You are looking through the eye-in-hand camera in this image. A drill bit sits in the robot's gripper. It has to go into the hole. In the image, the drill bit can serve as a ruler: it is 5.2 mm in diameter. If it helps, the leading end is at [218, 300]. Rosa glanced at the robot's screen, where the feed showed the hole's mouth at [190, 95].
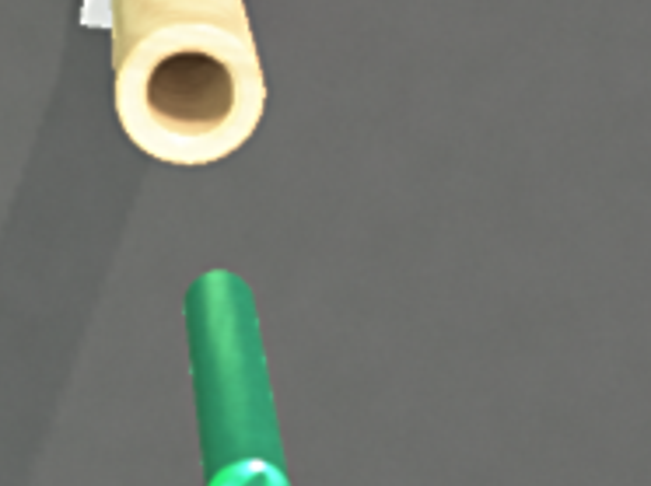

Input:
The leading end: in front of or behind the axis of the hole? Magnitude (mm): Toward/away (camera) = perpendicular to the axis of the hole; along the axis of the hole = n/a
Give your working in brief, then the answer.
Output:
Leading end at [218, 300], hole at [190, 95]
Gap along the axis ≈ 10.5 mm
Pushed straight in, it lands at [210, 249]
Its miss has a component of 154.6 px away from the viewer
Scale that way ≈ 12.22 px/mm
Offset = 154.6 / 12.22 = 12.7 mm
Answer: behind, 12.7 mm

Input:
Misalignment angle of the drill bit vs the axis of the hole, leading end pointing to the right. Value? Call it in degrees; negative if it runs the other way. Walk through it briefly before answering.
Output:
Leading end at [218, 300]
20 mm back along its center line: [236, 419]
If it were straight, that would be at [237, 418]
The difference has a component of 0.3 px to the left
At about 15.41 px/mm, that's 0.3 / 15.41 = 0.0 mm
Its back end leans asin(0.0 / 20) = 0° that way
Answer: 0
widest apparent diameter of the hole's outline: 91 px
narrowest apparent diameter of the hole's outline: 86 px
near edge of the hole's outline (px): [183, 53]
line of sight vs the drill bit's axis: 23 deg
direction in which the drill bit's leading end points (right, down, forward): [0.06, -0.30, 0.95]
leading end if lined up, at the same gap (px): [197, 139]
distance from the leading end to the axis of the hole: 12.7 mm
